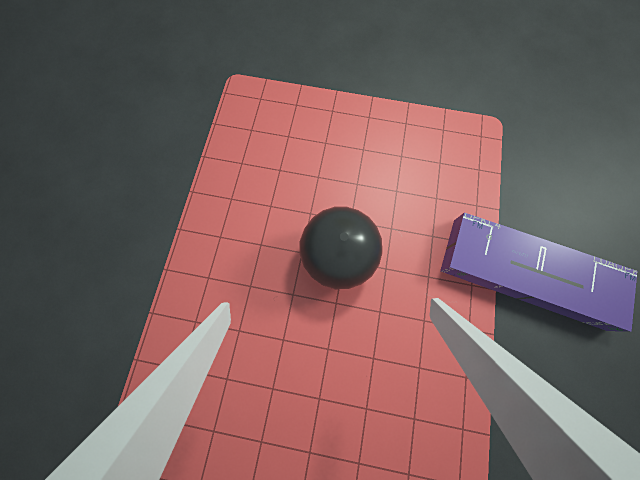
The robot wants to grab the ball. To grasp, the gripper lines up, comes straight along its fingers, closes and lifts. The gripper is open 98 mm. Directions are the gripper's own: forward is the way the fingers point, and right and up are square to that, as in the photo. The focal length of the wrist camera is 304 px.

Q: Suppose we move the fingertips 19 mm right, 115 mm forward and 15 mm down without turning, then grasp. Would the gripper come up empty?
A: No.
